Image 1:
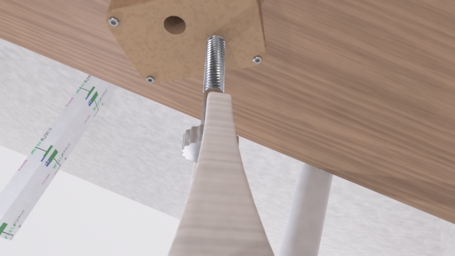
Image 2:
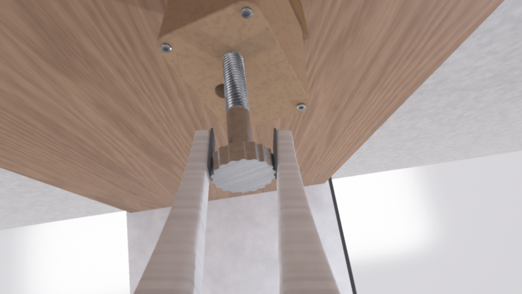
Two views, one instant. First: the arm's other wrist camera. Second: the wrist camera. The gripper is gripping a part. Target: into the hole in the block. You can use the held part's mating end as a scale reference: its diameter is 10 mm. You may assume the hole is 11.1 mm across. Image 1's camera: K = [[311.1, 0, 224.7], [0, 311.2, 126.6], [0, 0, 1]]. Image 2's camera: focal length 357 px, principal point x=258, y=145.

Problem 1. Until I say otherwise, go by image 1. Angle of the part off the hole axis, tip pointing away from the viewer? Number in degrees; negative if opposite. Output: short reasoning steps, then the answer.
If it were straight, the part would be seen about 39° from end-on
It's seen about 45° from end-on
Its rear end leans 45 - 39 = 6° away from the viewer, so its tip points toward the viewer
Answer: -6
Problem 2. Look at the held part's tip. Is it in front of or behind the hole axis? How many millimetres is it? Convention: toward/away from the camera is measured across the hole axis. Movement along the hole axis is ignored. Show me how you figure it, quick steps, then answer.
Image 1: tip at x=216, y=41, hole at x=174, y=25
Image 2: tip at x=232, y=59, hole at x=225, y=91
Let g be the gap along the axis, d the offset away from image 1's camera, and s the offset to the right in image 1
s ≈ 21.5 mm
In image 1 it looks 3.8 mm out along the axis: 0.61 g + 0.79 d - 0.09 s = 3.8
In image 2 it looks -15.1 mm out along the axis: 0.72 g - 0.13 d - 0.68 s = -15.1
Solving: g = 0.6 mm, d = 6.8 mm
Answer: Behind, 6.8 mm
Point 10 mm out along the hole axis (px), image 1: x=172, y=38
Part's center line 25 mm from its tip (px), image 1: x=214, y=79
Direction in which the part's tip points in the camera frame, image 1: [0.02, -0.87, 0.49]
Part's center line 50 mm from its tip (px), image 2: x=240, y=145
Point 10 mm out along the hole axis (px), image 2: x=223, y=105
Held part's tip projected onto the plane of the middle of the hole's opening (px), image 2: x=232, y=58
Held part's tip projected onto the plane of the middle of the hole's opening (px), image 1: x=216, y=41
